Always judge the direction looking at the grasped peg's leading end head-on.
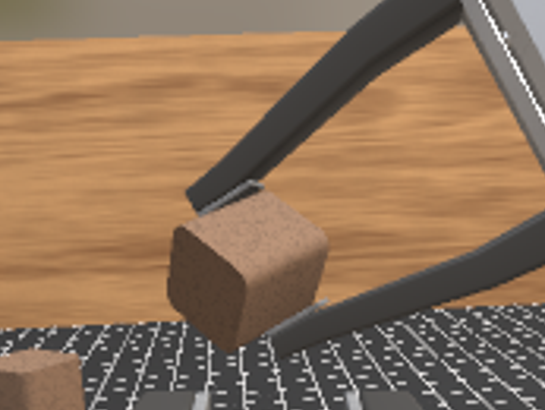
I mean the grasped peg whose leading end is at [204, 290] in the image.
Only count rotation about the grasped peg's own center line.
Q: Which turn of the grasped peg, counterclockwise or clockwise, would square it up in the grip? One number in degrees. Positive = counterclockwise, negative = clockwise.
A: -32
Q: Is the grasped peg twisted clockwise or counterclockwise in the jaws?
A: Counterclockwise
